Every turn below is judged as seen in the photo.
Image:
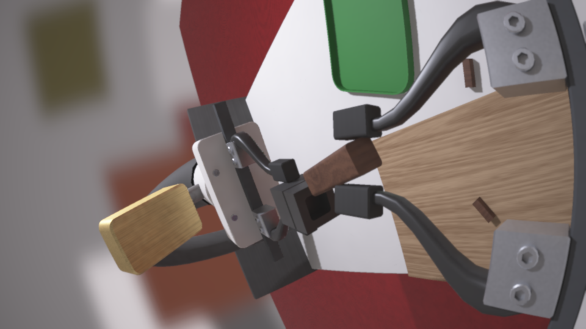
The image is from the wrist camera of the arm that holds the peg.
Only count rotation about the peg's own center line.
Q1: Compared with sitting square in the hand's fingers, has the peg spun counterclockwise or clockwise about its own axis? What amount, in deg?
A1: Counterclockwise, 19°
